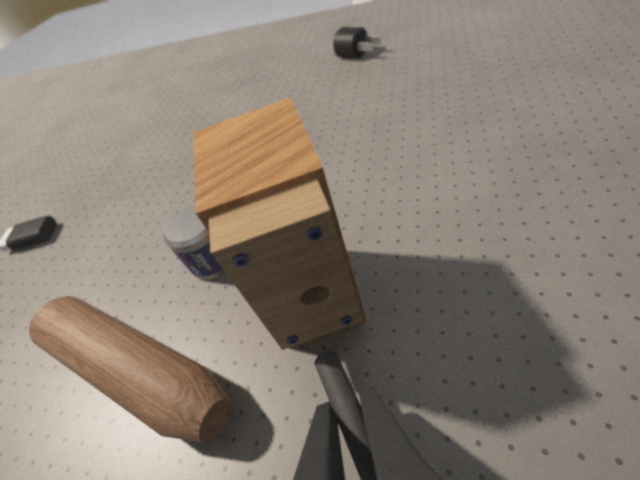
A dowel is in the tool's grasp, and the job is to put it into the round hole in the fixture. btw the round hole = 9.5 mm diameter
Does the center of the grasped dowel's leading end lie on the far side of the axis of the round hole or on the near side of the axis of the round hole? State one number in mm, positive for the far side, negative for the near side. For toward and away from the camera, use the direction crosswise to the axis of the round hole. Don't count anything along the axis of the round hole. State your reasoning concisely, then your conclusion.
Tip at (324, 356), round hole at (316, 296)
Gap along the axis ≈ 3.6 mm
Pushed straight in, it lands at (322, 347)
Its miss has a component of 50.1 px to the far side
Scale that way ≈ 1.52 px/mm
Offset = 50.1 / 1.52 = 33.0 mm
Answer: 33.0

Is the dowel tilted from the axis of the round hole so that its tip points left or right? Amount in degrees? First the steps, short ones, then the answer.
Tip at (324, 356)
30 mm back along its center line: (359, 438)
If it were straight, that would be at (349, 443)
The difference has a component of 11.5 px right
At about 3.2 px/mm, that's 11.5 / 3.2 = 3.6 mm
Its rear end leans asin(3.6 / 30) = 7° that way, so its tip points left
Answer: left, 7 degrees

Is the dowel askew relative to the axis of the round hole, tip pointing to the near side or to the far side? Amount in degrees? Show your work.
Tip at (324, 356)
30 mm back along its center line: (359, 438)
If it were straight, that would be at (349, 443)
The difference has a component of 0.4 px to the near side
At about 0.89 px/mm, that's 0.4 / 0.89 = 0.4 mm
Its rear end leans asin(0.4 / 30) = 1° that way, so its tip points to the far side
Answer: far side, 1 degree

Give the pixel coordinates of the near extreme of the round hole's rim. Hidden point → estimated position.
(313, 288)

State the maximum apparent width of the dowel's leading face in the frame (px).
19 px

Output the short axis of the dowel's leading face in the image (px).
9 px

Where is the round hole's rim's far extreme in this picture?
(318, 305)

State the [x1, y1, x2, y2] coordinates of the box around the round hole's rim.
[301, 287, 330, 306]

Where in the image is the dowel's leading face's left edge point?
(316, 360)

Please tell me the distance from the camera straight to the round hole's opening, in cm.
11.4 cm

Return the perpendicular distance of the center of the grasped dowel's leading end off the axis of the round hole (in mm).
33.1 mm
